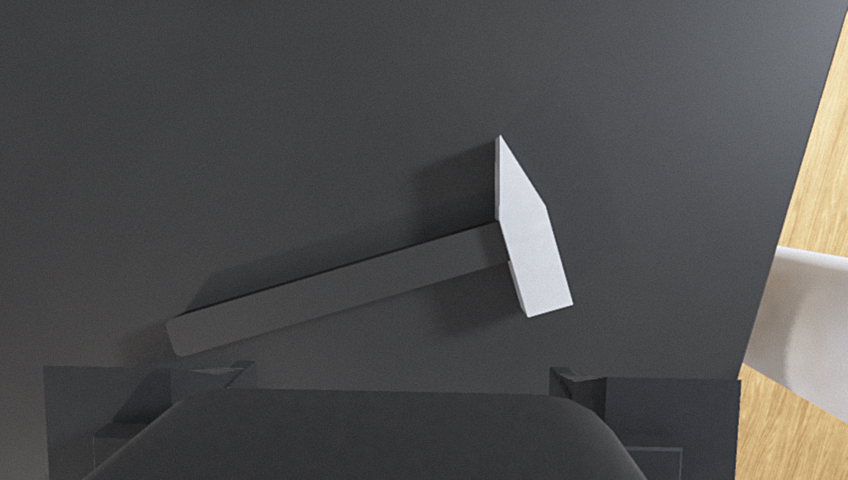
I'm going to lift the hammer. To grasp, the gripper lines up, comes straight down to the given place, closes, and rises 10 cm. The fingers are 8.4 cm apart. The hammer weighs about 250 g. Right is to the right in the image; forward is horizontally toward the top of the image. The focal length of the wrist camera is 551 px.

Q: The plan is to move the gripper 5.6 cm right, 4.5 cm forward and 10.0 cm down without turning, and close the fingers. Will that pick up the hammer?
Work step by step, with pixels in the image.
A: Open fingertips: (445, 206) and (630, 208)
Their height above the table: 1.4 cm
Way in: clear.
The fingers overlap it by 0.7 cm from their tips.
Width at the pads: 2.0 cm
Once gripped, the pads press on it about 10° from head-on.
Weight: about 250 g
Center of mass: (504, 245), 1.9 cm horizontally from the middle of where it's gripped
The pads can hold that.
Answer: Yes

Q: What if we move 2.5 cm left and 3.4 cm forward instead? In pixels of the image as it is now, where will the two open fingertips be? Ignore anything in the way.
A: (167, 259) and (462, 264)

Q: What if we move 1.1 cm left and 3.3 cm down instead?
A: (258, 342) and (499, 347)

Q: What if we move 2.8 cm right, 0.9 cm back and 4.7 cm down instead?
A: (372, 356) and (598, 361)

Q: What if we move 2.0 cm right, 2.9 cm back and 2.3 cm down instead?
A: (340, 438) and (593, 444)

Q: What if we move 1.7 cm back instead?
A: (258, 432) and (547, 439)

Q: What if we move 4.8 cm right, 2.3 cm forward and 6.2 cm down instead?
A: (426, 267) and (640, 270)
